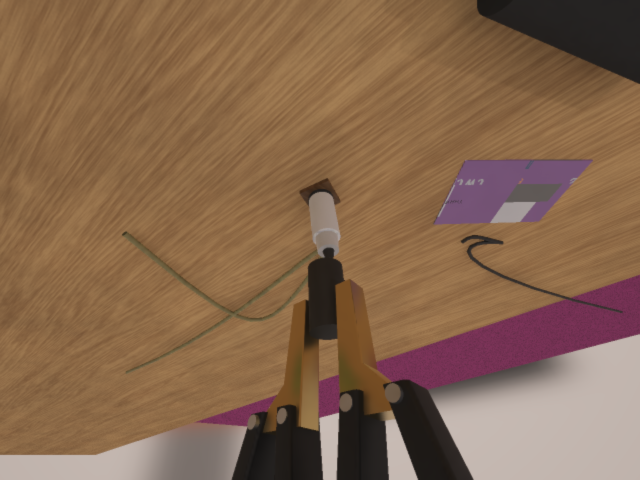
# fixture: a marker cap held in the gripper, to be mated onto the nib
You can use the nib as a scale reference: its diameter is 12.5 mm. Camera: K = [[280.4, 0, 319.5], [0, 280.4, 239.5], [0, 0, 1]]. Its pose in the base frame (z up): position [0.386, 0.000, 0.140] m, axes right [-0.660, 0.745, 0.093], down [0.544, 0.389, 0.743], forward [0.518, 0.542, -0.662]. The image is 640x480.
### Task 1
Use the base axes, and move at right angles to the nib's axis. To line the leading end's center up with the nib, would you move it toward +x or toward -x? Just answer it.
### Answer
+x

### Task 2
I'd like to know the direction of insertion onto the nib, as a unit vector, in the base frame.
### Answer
[0.00, 0.00, -1.00]

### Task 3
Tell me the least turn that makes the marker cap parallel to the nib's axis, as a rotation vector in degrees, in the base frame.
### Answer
[0, -3, 0]

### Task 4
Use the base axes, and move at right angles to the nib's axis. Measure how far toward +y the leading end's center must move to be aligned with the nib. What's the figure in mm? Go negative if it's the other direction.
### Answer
8.9

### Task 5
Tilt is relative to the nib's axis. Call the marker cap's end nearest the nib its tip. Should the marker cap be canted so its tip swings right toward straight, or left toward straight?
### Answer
Left

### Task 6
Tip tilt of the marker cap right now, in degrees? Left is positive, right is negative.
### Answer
-3°

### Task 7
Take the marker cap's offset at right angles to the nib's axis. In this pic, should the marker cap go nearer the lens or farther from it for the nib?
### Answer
Farther

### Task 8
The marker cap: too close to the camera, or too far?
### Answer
Too close

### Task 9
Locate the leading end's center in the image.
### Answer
(324, 267)

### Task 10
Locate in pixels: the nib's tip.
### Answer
(329, 260)

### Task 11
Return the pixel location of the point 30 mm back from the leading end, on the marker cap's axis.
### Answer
(329, 330)

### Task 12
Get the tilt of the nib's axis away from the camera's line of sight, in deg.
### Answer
53°

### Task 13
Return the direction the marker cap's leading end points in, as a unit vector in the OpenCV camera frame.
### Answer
[-0.05, -0.77, 0.64]

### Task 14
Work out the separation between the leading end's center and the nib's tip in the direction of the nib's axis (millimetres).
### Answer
10.9 mm

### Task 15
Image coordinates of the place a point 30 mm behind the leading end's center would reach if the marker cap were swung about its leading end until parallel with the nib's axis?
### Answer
(333, 329)

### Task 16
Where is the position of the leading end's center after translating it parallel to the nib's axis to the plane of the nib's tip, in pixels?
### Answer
(322, 249)
